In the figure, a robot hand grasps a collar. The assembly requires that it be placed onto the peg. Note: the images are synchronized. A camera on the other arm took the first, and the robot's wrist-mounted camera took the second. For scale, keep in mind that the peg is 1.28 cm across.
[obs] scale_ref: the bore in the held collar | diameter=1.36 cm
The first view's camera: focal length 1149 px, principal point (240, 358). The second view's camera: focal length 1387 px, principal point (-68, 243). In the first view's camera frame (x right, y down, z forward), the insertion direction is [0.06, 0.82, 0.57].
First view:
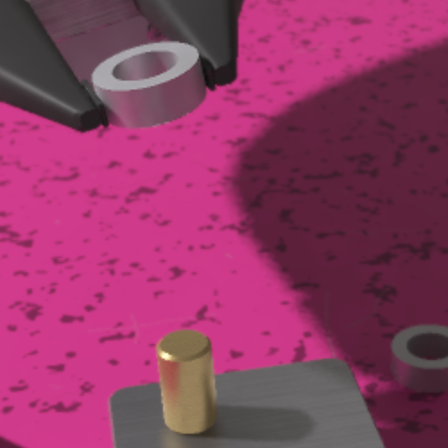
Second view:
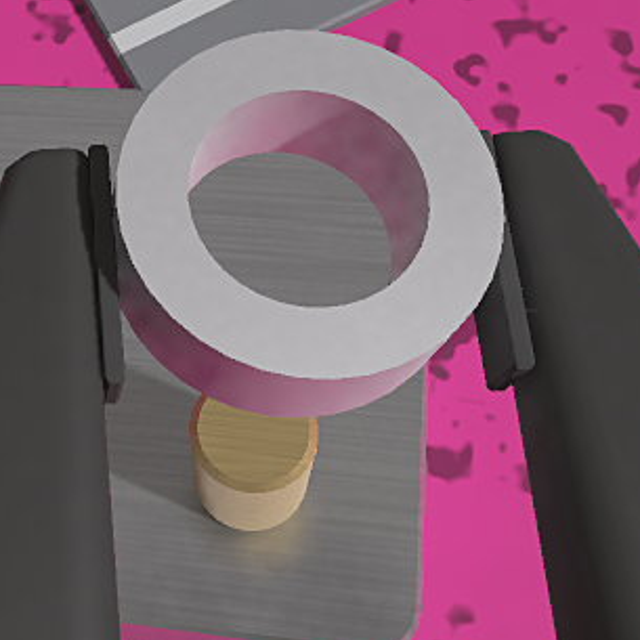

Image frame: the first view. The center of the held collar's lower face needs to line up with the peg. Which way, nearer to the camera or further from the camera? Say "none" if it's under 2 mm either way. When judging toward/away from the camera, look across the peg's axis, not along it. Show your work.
The first view: bottom at (154, 103), peg at (183, 342)
The second view: bottom at (280, 249), peg at (253, 428)
Let g be the gap along the axis, d the offset away from the first view's camera, and s the offset to the right in the first view
s ≈ -1.0 mm
In the first view it looks 49.0 mm out along the axis: 0.83 g + 0.55 d = 49.0
In the second view it looks 11.3 mm out along the axis: 0.25 g - 0.97 d + 0.06 s = 11.3
Solving: g = 57.1 mm, d = 3.0 mm
Final answer: nearer
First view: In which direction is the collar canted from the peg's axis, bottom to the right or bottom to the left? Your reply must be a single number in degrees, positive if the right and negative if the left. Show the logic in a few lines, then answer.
Bottom at (154, 103)
10 mm back along its center line: (143, 57)
If it were straight, that would be at (149, 55)
The difference has a component of 7.1 px to the left
At about 5.04 px/mm, that's 7.1 / 5.04 = 1.4 mm
Its rear end leans asin(1.4 / 10) = 8° that way, so its bottom points to the right
Final answer: 8
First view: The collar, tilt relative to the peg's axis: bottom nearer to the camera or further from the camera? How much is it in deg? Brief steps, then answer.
If it were straight, the collar would be seen about 68° from end-on
It's seen about 67° from end-on
Its rear end leans 68 - 67 = 1° nearer to the camera, so its bottom points further from the camera
Final answer: further, 1 deg
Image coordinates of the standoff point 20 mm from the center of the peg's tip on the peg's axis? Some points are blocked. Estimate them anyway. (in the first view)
(176, 267)
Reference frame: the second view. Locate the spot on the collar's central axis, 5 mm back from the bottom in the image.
(296, 218)
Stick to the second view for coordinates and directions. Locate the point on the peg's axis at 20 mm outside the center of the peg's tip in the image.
(257, 372)
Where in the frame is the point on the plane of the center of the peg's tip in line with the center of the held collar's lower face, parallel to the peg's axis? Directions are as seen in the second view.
(259, 457)
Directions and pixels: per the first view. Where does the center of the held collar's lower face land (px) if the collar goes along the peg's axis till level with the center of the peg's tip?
(178, 336)
